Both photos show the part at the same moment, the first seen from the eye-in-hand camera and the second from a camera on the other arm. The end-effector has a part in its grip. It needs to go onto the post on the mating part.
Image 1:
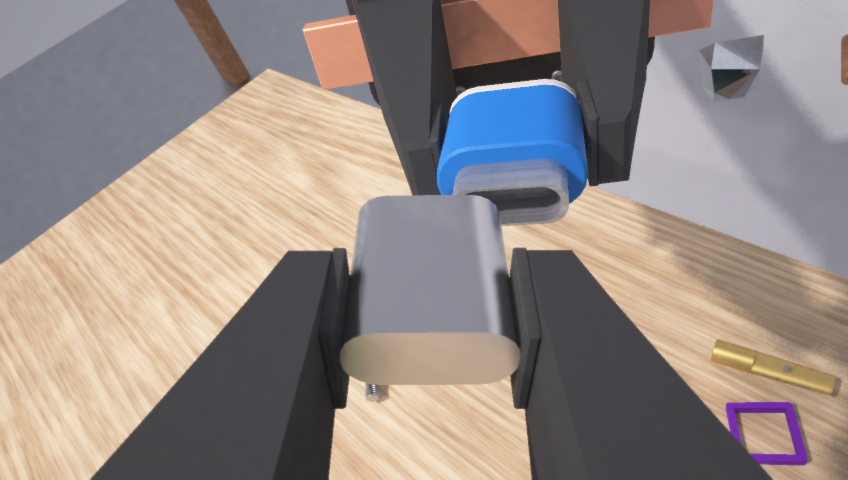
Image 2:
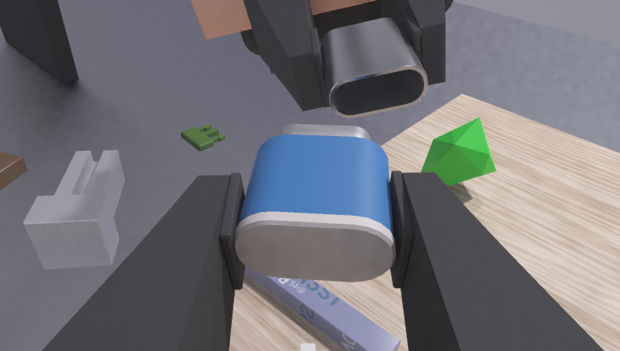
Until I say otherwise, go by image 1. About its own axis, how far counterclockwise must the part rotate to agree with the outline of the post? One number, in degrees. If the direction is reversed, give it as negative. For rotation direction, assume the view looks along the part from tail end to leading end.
11

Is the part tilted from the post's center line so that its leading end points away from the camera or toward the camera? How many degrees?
0 degrees

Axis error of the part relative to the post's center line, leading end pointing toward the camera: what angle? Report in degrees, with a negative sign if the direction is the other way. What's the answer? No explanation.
0

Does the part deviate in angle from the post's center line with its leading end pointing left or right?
left

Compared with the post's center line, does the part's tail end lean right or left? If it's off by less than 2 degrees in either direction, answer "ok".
right

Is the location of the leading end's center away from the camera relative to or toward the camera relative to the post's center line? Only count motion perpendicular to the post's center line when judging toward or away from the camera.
toward

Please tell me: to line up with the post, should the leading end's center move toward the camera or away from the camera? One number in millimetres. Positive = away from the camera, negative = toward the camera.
3.4
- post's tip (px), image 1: (508, 206)
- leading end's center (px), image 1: (428, 221)
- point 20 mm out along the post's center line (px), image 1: (504, 279)
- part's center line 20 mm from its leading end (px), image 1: (429, 305)
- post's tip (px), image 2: (324, 140)
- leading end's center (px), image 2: (378, 93)
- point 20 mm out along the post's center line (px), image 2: (328, 95)
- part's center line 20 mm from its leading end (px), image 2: (366, 57)
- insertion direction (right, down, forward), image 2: [-0.09, 0.69, -0.72]
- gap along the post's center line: 11.4 mm
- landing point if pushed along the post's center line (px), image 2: (379, 119)
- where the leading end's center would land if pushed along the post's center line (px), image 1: (436, 183)

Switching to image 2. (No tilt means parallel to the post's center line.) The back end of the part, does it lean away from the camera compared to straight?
Yes

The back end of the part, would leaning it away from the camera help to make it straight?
No
